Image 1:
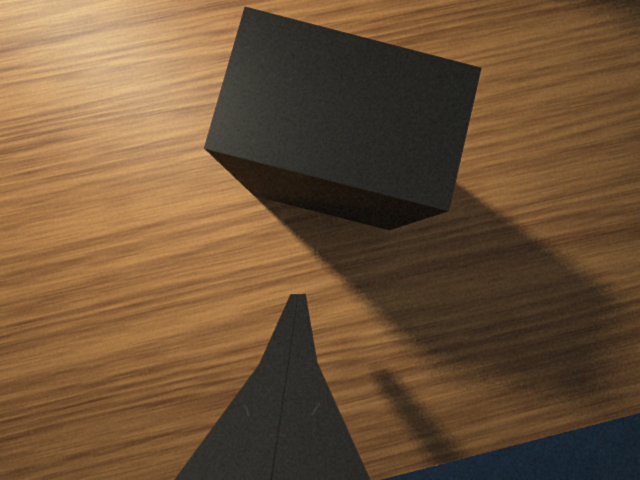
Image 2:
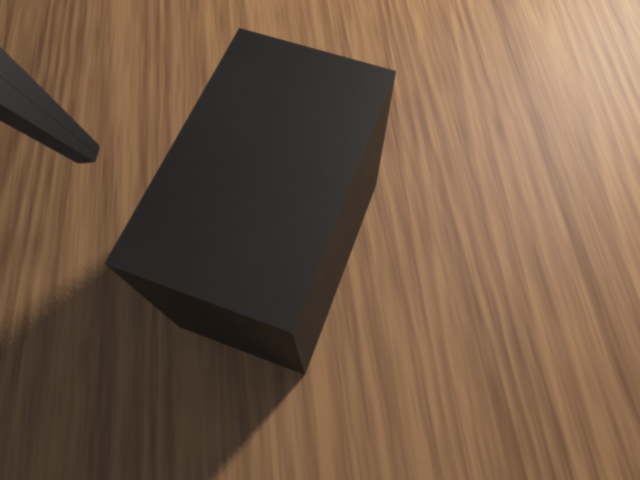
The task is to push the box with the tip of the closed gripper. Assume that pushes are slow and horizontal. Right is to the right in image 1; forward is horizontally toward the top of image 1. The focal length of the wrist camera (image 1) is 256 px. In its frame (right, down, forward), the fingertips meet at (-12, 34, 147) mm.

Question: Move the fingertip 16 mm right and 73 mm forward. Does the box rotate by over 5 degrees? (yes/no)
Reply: no

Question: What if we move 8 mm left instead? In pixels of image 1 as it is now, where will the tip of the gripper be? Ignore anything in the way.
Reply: (284, 299)

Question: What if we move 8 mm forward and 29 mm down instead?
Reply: (301, 280)
